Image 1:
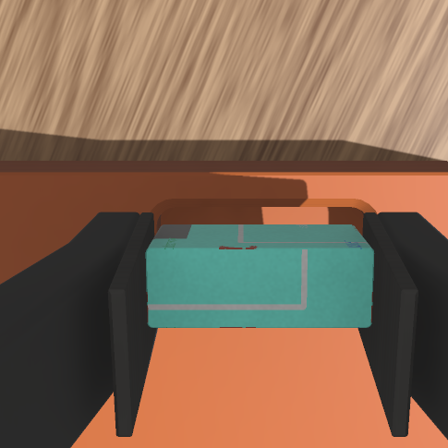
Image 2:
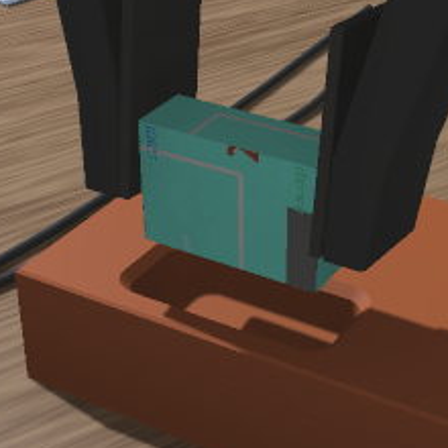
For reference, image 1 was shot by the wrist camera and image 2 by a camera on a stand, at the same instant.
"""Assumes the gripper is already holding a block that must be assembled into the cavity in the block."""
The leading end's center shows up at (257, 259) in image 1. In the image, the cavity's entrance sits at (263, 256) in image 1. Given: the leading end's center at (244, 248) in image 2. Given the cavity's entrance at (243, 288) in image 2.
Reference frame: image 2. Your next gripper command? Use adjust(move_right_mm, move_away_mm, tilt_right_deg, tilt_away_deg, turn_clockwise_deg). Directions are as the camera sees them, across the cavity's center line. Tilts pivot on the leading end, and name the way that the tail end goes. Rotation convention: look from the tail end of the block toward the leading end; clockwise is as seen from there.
adjust(-0.3, 2.0, 0, 0, 0)
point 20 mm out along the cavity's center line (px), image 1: (265, 278)
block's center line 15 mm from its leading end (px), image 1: (258, 275)
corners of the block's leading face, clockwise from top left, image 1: (159, 224), (355, 224), (353, 293), (161, 293)
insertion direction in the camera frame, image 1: [0.00, -0.22, 0.97]
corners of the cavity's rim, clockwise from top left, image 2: (121, 281), (177, 236), (367, 296), (319, 349)
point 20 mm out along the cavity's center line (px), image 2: (243, 198)
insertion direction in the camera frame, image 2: [0.00, 0.84, 0.55]
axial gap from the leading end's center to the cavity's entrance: 10.4 mm
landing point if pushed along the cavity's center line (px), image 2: (244, 294)
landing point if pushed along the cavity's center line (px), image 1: (256, 249)
